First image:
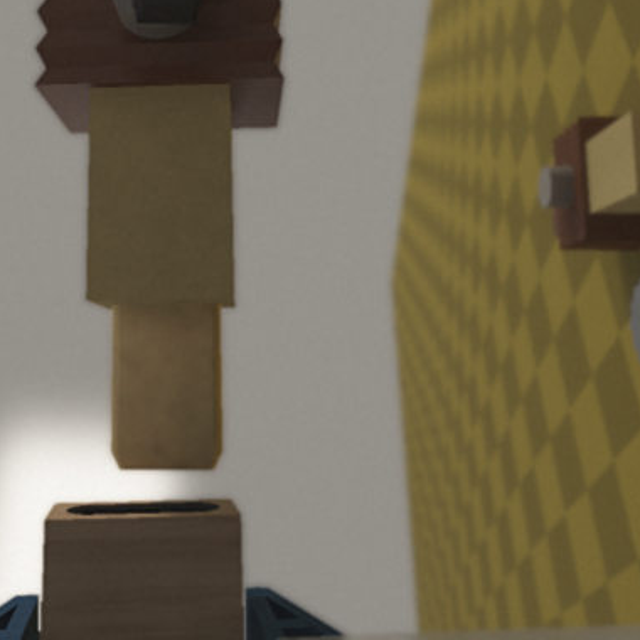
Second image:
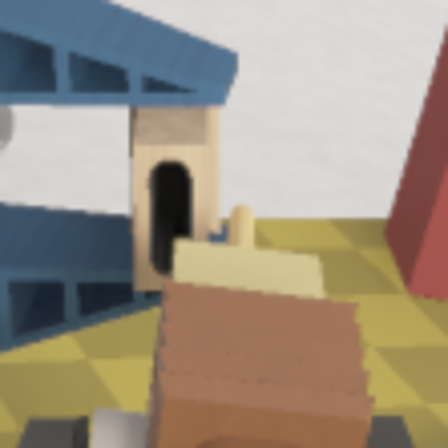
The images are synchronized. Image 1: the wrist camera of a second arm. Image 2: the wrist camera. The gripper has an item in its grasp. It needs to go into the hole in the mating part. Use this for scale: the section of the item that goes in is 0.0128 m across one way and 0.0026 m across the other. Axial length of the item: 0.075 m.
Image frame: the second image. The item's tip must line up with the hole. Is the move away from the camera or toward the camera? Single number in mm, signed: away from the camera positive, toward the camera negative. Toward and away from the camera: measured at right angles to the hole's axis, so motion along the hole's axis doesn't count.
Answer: -2.4
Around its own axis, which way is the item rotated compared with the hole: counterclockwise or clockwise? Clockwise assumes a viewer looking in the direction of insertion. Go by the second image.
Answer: Clockwise
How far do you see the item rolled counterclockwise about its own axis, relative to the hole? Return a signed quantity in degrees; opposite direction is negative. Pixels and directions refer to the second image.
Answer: -8
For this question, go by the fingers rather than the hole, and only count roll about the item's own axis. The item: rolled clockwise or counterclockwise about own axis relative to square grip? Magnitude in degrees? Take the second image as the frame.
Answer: Clockwise, 8 degrees
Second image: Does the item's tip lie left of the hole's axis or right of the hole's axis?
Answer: Right
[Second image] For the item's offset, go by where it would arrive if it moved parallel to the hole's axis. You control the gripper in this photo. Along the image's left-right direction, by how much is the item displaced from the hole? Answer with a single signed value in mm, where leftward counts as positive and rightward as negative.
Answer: -7.8 mm
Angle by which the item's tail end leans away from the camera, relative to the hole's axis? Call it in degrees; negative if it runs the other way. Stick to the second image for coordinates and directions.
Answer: 0
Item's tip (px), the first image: (166, 469)
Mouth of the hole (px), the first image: (143, 508)
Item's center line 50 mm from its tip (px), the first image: (166, 52)
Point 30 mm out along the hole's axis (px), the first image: (144, 217)
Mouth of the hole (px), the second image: (170, 219)
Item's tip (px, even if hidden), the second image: (235, 247)
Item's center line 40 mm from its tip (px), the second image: (240, 410)
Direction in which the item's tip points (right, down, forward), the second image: [-0.03, -0.40, 0.92]
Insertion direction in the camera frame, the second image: [-0.03, -0.40, 0.92]
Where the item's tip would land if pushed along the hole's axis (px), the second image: (235, 238)
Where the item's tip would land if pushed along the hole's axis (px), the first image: (166, 494)
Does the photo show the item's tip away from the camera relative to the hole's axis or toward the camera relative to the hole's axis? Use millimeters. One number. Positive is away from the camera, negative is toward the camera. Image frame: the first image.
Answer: 7.8
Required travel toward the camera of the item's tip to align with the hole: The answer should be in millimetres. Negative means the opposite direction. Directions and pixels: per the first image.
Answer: 7.8
